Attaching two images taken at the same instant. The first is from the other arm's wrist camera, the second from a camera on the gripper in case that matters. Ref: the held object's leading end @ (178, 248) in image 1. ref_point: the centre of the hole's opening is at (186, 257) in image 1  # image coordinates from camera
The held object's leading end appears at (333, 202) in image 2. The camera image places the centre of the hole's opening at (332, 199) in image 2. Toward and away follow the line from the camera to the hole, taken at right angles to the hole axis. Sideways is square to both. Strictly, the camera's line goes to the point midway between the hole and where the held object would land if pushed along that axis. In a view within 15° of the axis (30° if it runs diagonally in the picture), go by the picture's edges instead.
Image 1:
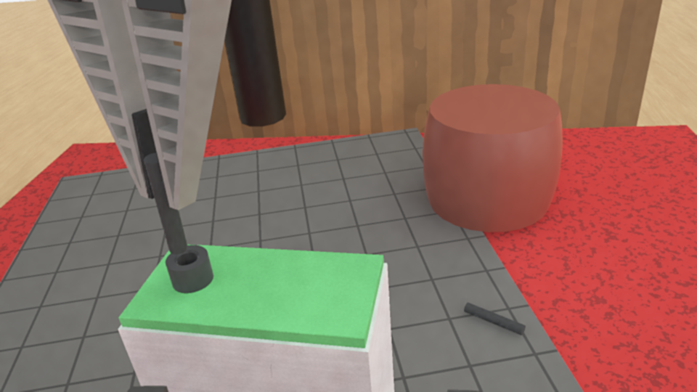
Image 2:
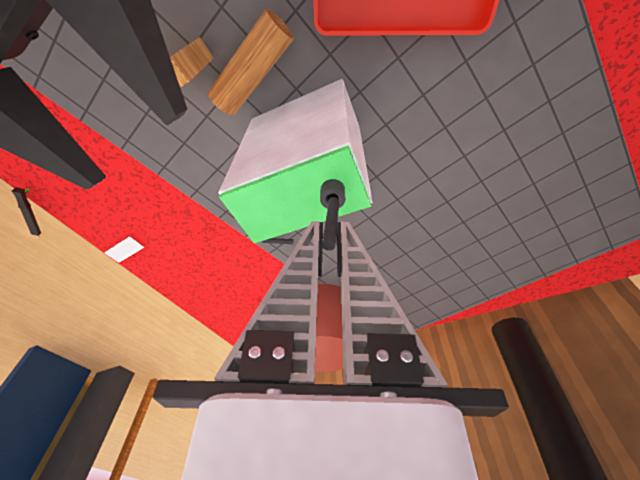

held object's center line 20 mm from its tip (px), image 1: (165, 200)
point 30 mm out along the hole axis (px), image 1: (165, 182)
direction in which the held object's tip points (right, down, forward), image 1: [0.03, 0.81, 0.58]
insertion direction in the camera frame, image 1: [0.08, 0.85, 0.52]
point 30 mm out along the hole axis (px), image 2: (333, 234)
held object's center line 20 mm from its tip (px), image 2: (331, 224)
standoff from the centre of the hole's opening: 0.005 m
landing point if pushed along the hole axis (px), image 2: (333, 196)
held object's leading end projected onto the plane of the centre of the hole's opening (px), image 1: (181, 259)
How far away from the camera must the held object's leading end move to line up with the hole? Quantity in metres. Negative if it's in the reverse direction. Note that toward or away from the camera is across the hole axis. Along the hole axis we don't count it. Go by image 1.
0.001
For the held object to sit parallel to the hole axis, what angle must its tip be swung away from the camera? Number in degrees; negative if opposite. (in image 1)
-5
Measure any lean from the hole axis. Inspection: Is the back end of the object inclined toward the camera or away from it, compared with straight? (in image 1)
The back end is inclined 5° toward the camera.
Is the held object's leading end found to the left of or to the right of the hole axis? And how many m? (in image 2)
0.001 m right
